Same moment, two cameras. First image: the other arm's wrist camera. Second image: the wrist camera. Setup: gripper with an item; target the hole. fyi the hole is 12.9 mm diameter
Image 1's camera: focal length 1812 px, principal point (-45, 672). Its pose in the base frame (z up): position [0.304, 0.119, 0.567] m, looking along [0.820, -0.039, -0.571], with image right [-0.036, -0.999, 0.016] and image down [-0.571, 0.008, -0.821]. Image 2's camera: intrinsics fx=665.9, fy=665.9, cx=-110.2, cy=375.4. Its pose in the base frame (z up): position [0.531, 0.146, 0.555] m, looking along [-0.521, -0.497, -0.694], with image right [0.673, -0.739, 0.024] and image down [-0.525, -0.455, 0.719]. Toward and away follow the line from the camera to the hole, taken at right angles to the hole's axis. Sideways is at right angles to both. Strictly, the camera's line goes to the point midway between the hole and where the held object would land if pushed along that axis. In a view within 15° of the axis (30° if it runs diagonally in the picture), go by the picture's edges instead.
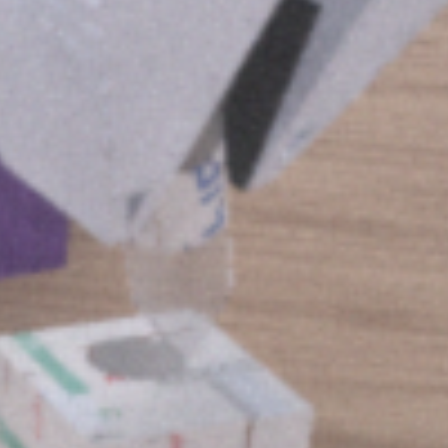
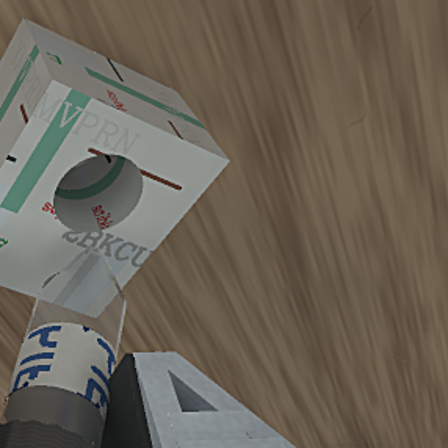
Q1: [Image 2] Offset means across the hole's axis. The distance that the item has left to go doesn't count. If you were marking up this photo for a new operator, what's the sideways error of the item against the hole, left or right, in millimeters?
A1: Left, 3.8 mm
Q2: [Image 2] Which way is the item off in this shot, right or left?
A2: It's off to the left.
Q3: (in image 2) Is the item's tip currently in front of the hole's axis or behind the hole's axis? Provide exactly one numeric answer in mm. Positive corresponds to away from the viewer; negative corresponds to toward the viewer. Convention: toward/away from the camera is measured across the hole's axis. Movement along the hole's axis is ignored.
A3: 6.9
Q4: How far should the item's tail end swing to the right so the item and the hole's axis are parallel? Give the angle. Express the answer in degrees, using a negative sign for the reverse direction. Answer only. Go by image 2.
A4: 21
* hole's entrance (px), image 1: (136, 358)
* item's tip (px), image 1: (187, 351)
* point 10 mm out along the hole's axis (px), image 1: (142, 283)
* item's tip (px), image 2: (92, 254)
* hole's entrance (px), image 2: (97, 195)
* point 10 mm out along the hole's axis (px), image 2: (115, 234)
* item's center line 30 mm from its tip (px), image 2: (55, 406)
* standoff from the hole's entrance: 3.5 mm
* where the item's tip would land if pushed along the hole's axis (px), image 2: (87, 240)
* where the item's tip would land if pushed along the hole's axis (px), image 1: (185, 377)
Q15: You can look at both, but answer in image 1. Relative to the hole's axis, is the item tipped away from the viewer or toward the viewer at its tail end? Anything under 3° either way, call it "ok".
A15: toward
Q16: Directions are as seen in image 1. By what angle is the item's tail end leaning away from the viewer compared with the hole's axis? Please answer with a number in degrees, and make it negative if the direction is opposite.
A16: -20
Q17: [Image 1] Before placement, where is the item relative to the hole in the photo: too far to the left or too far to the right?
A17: It's too far to the right.
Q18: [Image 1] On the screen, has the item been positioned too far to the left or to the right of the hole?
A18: It has been positioned too far to the right.
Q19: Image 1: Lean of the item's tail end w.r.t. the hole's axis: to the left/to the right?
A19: left
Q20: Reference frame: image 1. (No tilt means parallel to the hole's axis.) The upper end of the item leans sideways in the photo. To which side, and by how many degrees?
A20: Left, 8°
